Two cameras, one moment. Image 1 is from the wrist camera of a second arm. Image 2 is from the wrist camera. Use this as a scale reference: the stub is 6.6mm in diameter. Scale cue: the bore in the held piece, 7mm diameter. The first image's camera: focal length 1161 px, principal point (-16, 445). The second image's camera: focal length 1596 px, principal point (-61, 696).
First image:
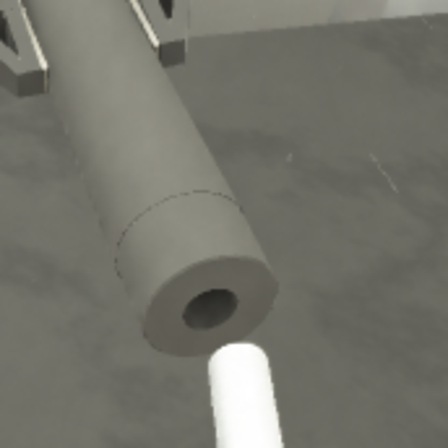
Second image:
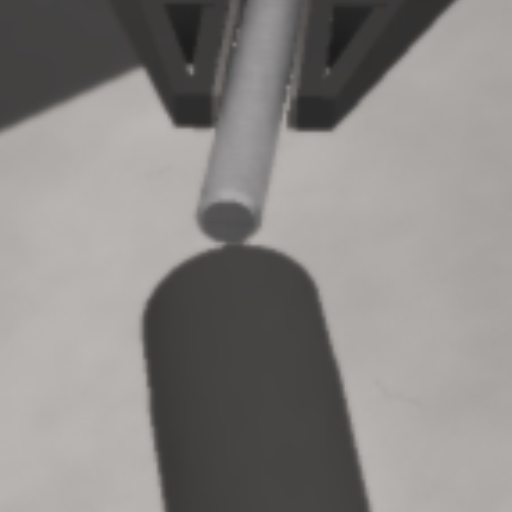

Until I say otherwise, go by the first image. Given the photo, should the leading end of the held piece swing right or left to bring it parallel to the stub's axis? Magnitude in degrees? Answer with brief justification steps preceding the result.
Leading end at (210, 309)
50 mm back along its center line: (101, 74)
If it were straight, that would be at (180, 90)
The difference has a component of 74.6 px left
At about 6.78 px/mm, that's 74.6 / 6.78 = 11.0 mm
Its rear end leans asin(11.0 / 50) = 13° that way, so its leading end points right
So: 13° left
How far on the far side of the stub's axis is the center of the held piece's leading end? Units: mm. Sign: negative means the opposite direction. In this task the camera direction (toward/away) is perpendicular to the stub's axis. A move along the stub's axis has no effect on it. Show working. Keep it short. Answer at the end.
The first image: leading end at (210, 309), stub at (237, 360)
The second image: leading end at (230, 320), stub at (227, 222)
Let g be the gap along the axis, d the offset away from the first image's camera, and s the offset to the right in the first image
s ≈ -2.2 mm
In the first image it looks 6.7 mm out along the axis: 0.7 g - 0.71 d - 0.01 s = 6.7
In the second image it looks 8.9 mm out along the axis: 0.62 g + 0.79 d = 8.9
Solving: g = 11.7 mm, d = 2.1 mm
So: 2.1
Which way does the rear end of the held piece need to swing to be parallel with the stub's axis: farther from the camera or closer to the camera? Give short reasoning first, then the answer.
Leading end at (210, 309)
50 mm back along its center line: (101, 74)
If it were straight, that would be at (180, 90)
The difference has a component of 37.0 px closer to the camera
At about 5.94 px/mm, that's 37.0 / 5.94 = 6.2 mm
Its rear end leans asin(6.2 / 50) = 7° that way, so its leading end points farther from the camera
So: farther
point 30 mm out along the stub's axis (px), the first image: (213, 202)
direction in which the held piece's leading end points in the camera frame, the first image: [0.20, 0.77, -0.60]
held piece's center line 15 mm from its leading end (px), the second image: (248, 417)
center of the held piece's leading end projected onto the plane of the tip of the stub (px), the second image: (246, 243)
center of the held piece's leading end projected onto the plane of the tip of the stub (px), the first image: (219, 376)
